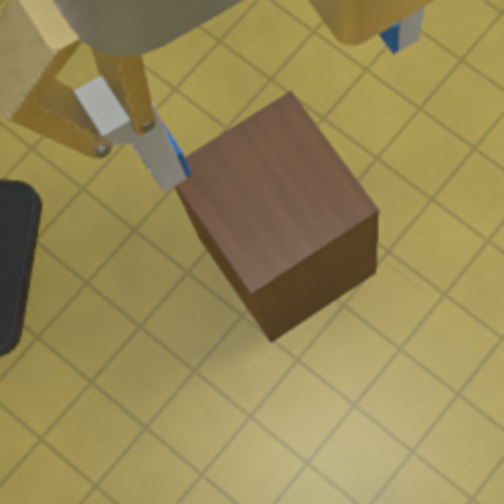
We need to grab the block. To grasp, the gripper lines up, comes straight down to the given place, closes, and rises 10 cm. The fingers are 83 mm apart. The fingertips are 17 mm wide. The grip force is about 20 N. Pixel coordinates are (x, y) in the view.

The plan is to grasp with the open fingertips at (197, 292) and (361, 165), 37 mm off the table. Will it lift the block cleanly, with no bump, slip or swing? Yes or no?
Yes
